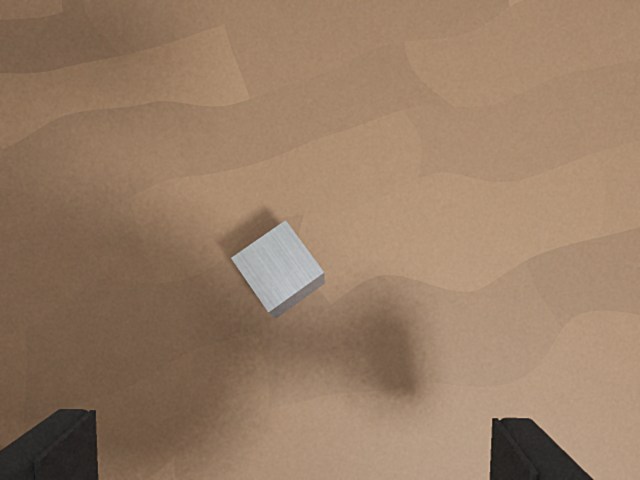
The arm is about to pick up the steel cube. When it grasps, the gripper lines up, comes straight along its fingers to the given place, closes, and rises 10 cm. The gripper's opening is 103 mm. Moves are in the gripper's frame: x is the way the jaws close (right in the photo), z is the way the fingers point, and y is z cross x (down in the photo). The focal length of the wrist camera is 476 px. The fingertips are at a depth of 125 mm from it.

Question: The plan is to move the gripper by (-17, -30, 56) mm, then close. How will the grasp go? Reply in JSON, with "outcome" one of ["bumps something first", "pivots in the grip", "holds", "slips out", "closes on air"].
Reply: {"outcome": "holds"}

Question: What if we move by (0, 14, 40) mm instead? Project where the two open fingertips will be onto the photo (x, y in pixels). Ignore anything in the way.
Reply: (154, 430) and (450, 437)

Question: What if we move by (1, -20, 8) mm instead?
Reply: (114, 367) and (486, 373)
